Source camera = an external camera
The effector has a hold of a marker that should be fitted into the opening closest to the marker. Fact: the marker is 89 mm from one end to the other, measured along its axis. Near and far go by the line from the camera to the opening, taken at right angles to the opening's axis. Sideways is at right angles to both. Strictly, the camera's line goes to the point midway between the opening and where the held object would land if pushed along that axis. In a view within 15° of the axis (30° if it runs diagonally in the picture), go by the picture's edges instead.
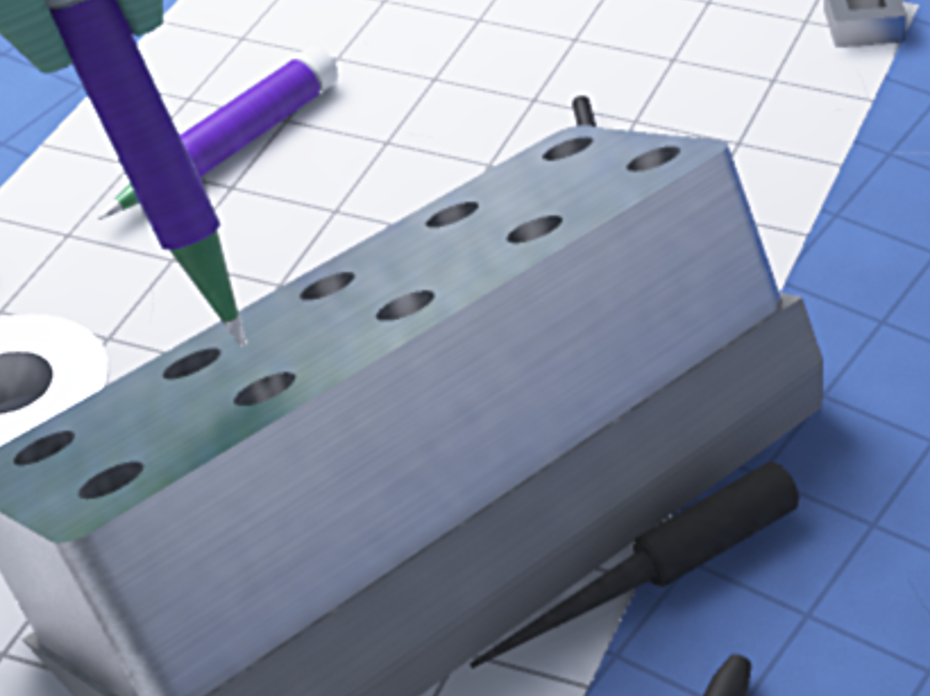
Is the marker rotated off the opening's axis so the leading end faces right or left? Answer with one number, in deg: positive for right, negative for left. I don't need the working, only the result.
0
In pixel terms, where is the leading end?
[243, 345]
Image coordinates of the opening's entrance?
[264, 389]
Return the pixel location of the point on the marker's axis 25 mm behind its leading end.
[194, 243]
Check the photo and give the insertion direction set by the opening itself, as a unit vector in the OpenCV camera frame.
[0.29, 0.86, 0.42]
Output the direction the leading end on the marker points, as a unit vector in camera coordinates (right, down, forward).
[0.29, 0.86, 0.42]
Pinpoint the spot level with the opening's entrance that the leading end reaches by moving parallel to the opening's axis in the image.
[264, 388]
